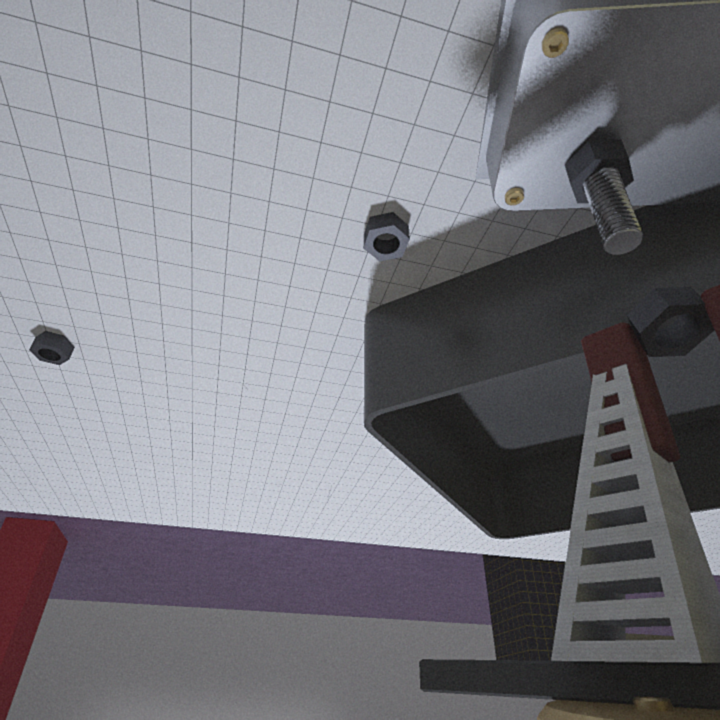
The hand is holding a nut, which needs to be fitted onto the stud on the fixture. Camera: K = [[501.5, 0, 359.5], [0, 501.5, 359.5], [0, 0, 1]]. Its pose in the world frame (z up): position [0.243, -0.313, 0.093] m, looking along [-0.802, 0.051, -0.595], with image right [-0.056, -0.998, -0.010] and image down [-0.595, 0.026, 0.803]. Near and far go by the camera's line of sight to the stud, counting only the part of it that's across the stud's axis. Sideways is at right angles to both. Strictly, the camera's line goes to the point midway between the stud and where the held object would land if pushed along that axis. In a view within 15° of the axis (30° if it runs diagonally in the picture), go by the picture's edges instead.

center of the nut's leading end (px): (661,313)
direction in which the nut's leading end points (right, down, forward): [0.01, -0.62, 0.78]
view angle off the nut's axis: 44°
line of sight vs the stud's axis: 52°
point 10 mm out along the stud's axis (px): (636,279)
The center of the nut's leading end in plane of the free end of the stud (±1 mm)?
no
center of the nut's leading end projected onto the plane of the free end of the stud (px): (643,262)
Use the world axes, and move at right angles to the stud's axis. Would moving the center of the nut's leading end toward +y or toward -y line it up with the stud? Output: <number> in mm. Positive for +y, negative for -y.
6.9
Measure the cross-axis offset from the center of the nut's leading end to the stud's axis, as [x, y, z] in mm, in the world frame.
[6.6, 6.9, 0.7]
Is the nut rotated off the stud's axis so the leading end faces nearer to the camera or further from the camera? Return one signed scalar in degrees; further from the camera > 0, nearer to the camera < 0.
17
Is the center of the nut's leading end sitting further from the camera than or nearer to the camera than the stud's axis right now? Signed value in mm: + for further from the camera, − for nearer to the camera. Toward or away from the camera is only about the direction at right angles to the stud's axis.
9.4
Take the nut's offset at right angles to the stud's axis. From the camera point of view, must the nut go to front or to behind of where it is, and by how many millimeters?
To front, 9.4 mm
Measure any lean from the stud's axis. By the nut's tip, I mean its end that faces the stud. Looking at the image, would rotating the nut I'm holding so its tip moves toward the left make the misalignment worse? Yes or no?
Yes
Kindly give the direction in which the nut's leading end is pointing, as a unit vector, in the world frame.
[-0.26, 0.02, -0.97]
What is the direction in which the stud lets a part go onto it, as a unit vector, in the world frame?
[0.11, 0.00, -0.99]
